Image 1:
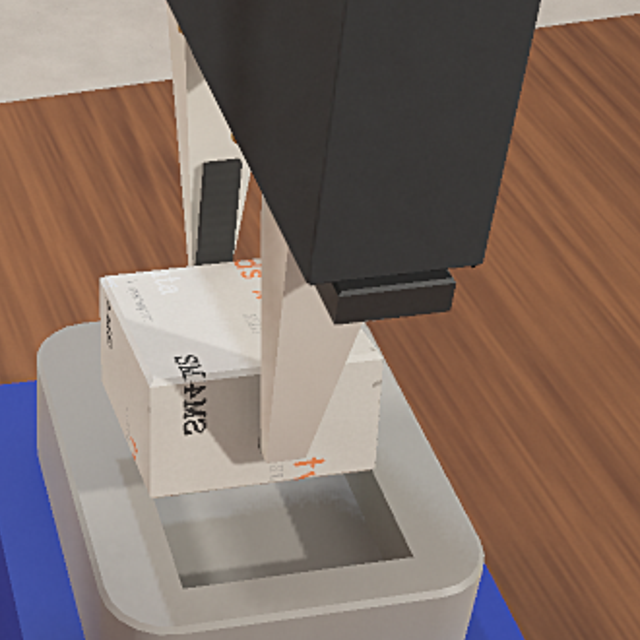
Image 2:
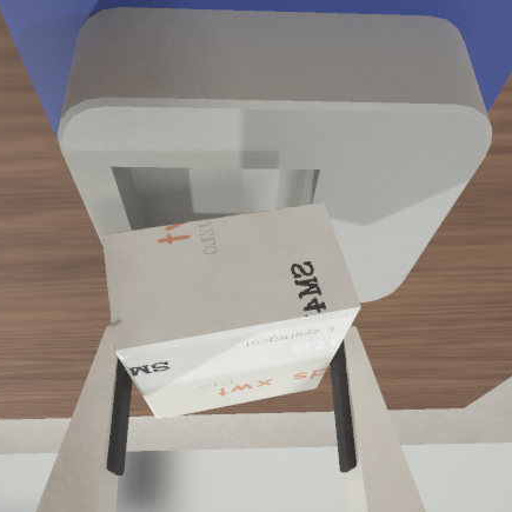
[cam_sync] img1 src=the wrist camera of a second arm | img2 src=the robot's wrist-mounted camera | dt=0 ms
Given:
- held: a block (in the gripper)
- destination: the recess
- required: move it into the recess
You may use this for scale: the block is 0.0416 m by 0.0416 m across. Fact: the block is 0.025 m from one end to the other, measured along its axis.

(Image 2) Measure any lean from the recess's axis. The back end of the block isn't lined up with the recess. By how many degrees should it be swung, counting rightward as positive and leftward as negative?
-11°
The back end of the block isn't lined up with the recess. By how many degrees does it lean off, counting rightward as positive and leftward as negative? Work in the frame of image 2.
+11°
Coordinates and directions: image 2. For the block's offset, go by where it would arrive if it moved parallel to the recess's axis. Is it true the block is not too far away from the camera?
Yes
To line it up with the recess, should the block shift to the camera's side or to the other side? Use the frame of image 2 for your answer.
the other side
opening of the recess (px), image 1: x=265, y=488
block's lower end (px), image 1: x=231, y=426
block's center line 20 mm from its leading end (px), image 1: x=233, y=335
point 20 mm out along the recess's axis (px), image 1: x=274, y=414
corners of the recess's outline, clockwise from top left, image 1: x=129, y=425, x=338, y=398, x=413, y=557, x=182, y=588
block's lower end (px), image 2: x=218, y=276
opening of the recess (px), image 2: x=219, y=234
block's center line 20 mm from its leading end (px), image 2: x=236, y=355
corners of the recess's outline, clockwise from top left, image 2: x=110, y=166, x=320, y=169, x=293, y=281, x=147, y=280
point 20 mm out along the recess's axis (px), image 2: x=218, y=301
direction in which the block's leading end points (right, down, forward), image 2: [-0.21, -0.90, 0.37]
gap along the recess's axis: 18.1 mm
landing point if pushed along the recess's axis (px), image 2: x=219, y=213
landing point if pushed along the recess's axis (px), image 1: x=224, y=492
